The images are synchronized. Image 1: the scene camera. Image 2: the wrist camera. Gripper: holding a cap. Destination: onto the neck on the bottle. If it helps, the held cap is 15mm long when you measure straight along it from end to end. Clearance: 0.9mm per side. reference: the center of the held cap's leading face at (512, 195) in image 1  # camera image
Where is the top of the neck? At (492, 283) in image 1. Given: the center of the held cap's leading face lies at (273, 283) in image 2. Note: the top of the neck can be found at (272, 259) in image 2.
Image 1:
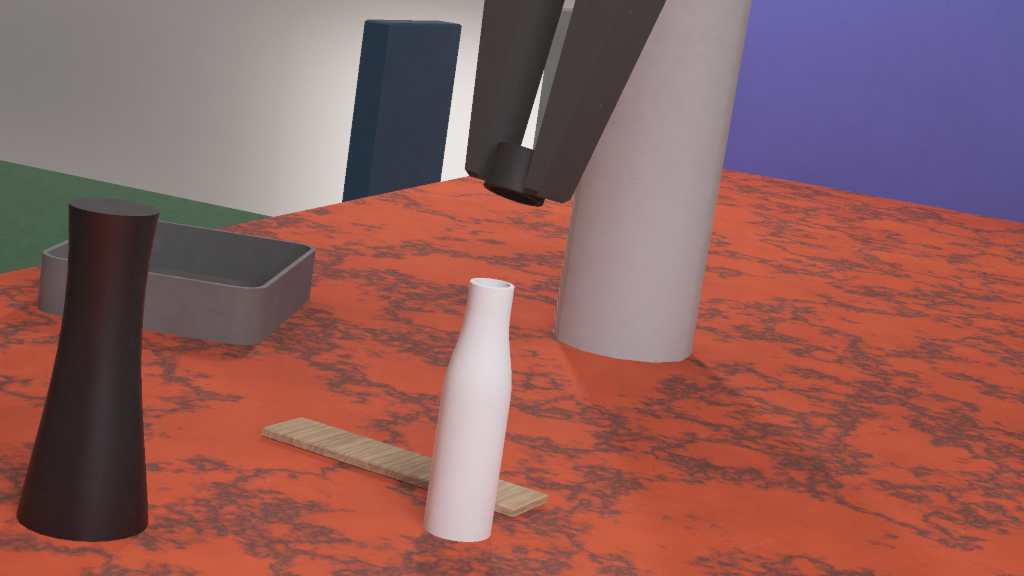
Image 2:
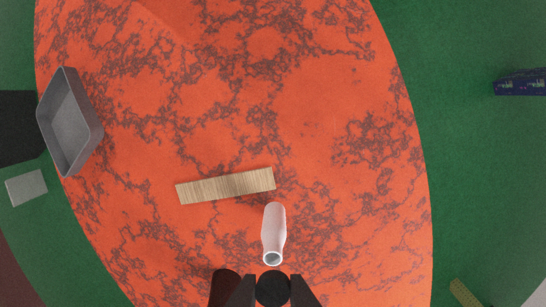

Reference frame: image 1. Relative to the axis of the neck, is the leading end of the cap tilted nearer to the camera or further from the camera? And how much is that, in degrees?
18 deg nearer
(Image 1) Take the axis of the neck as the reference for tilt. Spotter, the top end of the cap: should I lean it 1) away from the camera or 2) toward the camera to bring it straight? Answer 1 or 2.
2
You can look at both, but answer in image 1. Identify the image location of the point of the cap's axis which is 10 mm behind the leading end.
(522, 167)
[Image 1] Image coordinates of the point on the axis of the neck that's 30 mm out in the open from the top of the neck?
(505, 193)
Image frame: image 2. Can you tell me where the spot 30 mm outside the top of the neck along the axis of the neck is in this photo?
(271, 286)
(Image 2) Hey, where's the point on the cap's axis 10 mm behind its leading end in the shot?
(272, 290)
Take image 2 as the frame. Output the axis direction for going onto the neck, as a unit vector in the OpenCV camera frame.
[0.03, -0.18, 0.98]
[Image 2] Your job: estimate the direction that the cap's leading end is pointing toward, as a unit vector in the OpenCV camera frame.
[0.07, 0.17, 0.98]
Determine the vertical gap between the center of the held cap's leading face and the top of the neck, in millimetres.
29.4
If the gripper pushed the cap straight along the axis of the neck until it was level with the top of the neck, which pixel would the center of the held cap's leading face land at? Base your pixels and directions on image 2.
(274, 256)
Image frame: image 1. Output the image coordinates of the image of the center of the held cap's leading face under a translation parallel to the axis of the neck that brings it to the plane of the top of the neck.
(500, 283)
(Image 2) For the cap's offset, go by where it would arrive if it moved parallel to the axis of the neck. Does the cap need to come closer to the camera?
No.
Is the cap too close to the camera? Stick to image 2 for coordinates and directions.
Yes.
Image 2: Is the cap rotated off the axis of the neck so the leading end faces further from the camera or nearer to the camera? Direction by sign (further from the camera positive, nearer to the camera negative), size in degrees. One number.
20
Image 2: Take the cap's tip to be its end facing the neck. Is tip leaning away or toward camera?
away
